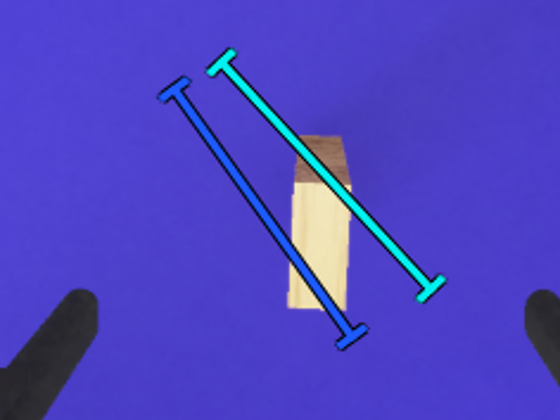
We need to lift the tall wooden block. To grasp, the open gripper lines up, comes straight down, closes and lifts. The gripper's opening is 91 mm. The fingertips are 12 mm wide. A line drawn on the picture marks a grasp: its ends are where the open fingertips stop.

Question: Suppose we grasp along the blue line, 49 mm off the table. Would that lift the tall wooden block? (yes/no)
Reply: no
